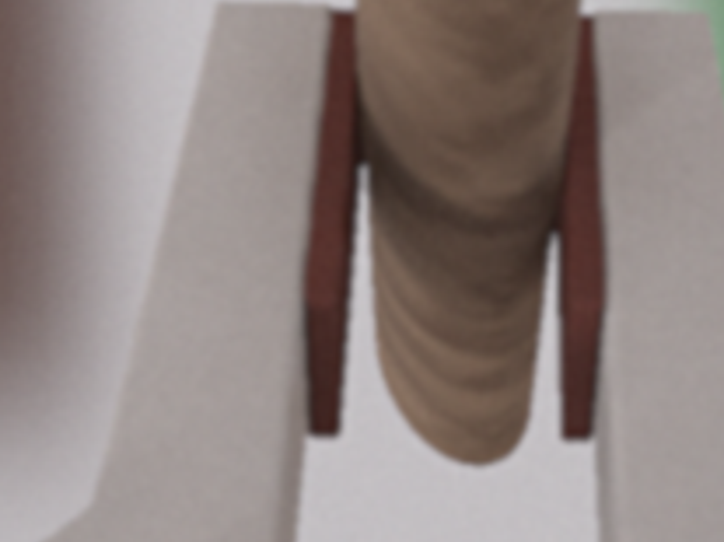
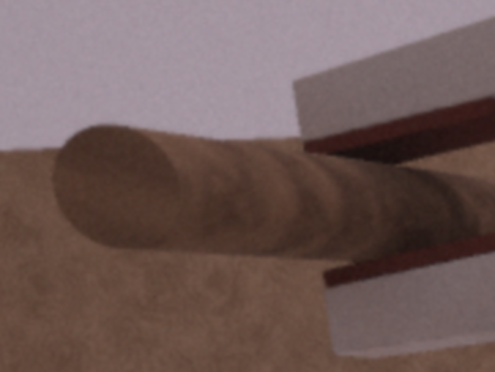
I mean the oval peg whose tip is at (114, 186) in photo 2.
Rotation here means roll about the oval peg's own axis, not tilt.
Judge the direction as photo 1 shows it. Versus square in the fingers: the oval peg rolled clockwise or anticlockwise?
Anticlockwise

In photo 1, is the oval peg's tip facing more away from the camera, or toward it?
Away

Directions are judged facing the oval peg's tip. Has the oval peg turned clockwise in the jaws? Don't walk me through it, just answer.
Yes
